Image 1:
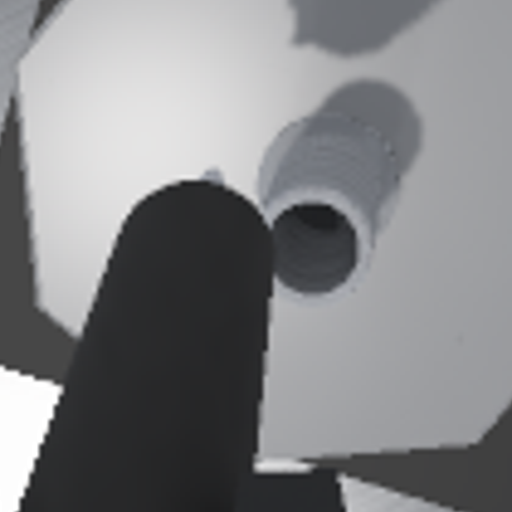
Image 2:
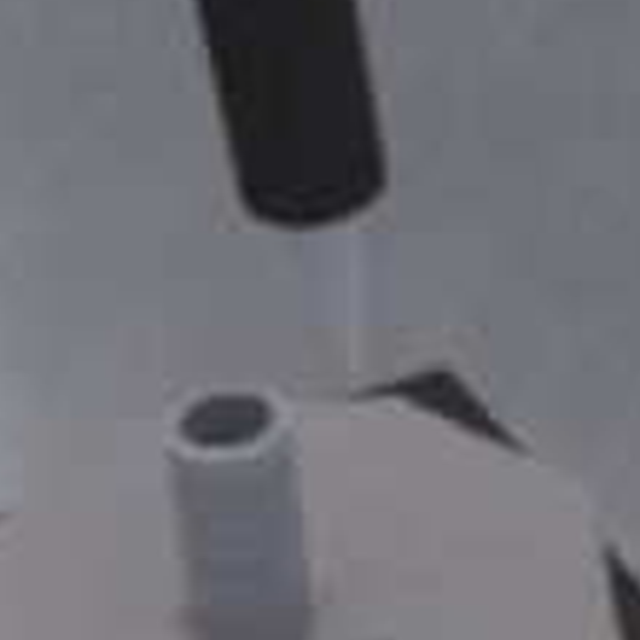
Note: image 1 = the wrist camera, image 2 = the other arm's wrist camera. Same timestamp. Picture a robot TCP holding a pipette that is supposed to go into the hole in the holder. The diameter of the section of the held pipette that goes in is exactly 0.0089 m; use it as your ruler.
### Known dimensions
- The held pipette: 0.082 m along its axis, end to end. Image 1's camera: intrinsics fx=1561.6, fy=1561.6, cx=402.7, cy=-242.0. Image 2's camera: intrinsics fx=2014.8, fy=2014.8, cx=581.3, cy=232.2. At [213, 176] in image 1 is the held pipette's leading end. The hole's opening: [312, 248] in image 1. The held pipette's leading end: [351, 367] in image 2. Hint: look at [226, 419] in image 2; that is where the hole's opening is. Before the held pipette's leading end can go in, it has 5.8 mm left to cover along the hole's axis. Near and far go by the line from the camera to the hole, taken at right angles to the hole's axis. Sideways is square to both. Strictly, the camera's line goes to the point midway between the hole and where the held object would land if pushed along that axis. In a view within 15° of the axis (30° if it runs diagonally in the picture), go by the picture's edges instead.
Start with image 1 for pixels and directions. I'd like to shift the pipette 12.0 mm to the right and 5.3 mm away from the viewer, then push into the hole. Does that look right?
Not yet. Swing the pipette's back end 4.8 deg to the left, pivoting on its tip. Then make that move, and slide it straight in.
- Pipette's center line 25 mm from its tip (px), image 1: [190, 276]
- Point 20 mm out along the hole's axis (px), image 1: [293, 322]
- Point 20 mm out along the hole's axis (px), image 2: [202, 250]
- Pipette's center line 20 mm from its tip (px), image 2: [316, 196]
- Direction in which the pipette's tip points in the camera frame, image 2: [0.11, 0.84, 0.53]
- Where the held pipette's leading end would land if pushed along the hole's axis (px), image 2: [356, 414]
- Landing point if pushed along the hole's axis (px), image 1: [221, 159]
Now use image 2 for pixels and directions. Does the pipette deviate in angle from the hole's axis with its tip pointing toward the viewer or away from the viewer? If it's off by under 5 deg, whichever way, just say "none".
none
